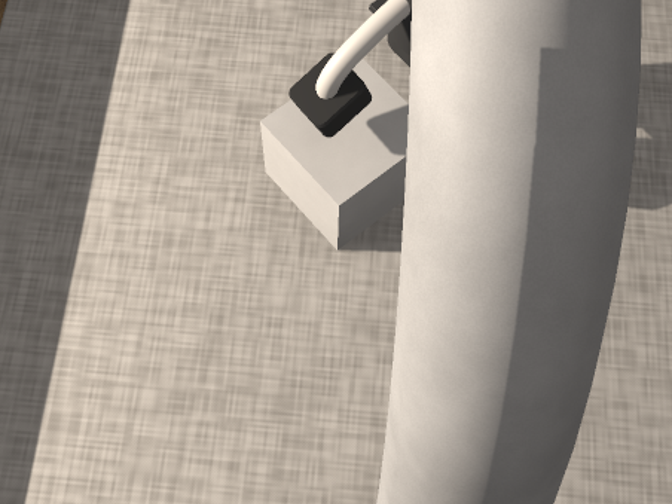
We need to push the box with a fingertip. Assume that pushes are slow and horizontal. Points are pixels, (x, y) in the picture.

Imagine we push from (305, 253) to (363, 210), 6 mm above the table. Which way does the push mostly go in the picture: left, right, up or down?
right

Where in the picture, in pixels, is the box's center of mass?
(347, 153)

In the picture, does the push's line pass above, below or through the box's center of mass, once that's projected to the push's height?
Below it

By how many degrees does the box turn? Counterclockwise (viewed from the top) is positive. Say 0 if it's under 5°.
26
